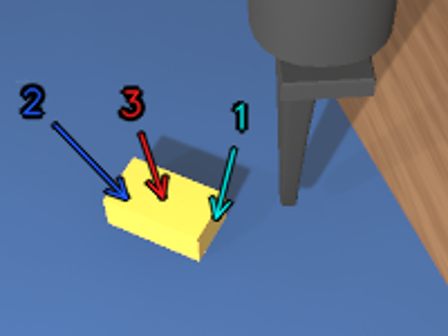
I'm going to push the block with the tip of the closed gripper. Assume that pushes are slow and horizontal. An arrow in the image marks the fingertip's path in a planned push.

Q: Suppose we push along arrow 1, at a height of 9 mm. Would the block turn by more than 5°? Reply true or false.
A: true
